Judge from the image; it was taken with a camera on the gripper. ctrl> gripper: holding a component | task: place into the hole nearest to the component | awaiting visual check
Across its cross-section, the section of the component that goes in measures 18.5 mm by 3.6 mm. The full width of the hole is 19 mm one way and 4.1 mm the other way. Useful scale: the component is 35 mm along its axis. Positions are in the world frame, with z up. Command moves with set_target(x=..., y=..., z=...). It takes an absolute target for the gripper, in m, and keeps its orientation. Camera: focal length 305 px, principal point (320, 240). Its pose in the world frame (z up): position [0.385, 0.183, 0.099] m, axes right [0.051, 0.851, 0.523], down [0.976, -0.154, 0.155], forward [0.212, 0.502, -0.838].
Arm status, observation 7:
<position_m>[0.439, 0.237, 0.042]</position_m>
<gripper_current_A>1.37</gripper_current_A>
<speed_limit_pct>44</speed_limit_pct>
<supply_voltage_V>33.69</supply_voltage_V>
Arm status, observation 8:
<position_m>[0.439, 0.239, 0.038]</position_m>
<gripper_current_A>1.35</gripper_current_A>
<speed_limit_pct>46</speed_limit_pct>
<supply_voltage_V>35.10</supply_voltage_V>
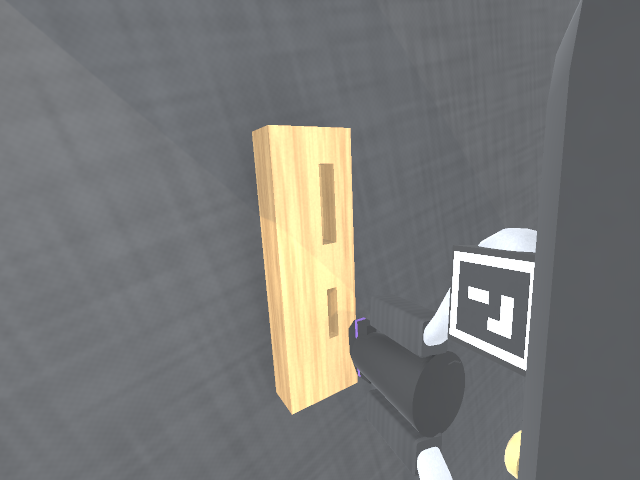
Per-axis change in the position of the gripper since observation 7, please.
[0.000, 0.002, -0.004]
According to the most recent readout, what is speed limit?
46%
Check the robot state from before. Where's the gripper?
[0.439, 0.239, 0.038]
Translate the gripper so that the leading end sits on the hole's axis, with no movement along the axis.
set_target(x=0.433, y=0.239, z=0.038)
